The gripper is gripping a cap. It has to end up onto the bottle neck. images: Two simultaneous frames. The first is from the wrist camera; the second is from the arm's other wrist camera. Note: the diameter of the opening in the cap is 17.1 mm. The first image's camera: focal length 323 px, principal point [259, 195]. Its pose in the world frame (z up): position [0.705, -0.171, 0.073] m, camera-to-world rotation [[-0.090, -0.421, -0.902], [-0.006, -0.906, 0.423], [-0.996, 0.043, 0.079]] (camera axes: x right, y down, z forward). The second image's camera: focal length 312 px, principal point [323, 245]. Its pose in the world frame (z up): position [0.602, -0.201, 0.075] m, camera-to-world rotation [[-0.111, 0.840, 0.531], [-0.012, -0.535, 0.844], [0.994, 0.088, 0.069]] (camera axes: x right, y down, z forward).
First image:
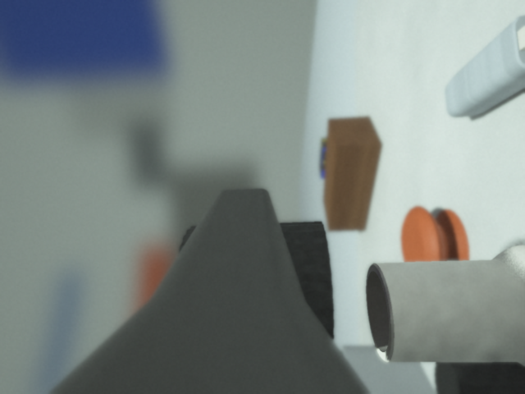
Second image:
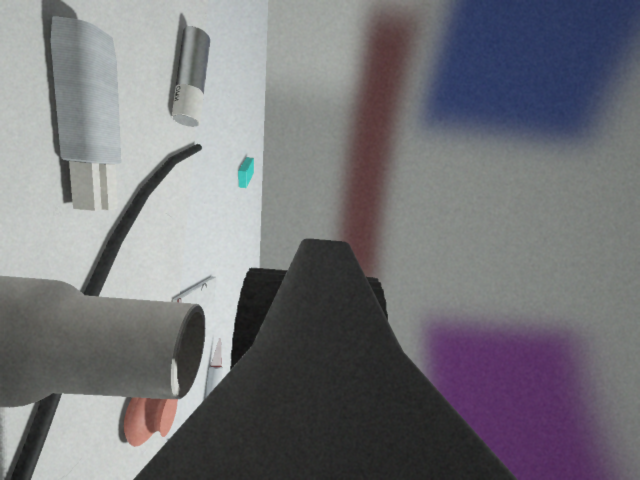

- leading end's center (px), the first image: [324, 283]
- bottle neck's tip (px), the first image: [376, 310]
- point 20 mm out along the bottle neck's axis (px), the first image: [256, 311]
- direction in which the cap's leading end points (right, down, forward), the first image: [1.00, -0.04, -0.08]
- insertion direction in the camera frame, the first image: [1.00, -0.04, -0.08]
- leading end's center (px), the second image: [244, 328]
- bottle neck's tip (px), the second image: [191, 349]
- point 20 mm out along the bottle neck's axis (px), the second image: [309, 356]
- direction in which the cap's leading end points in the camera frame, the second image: [-0.99, -0.09, -0.07]
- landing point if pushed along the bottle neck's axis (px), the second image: [200, 325]
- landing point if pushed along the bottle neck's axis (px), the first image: [371, 282]

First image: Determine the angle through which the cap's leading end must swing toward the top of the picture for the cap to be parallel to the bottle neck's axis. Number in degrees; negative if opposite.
0

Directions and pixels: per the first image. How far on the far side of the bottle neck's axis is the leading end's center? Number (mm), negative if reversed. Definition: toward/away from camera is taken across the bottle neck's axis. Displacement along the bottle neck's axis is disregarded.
1.6

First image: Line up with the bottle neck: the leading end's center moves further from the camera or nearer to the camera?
nearer

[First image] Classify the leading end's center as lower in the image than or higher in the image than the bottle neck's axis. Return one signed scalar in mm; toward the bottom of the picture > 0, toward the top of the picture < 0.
-4.4

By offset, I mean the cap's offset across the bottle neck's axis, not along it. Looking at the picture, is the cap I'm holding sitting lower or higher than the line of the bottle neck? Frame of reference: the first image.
higher

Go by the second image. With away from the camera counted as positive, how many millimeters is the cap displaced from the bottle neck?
2.2 mm
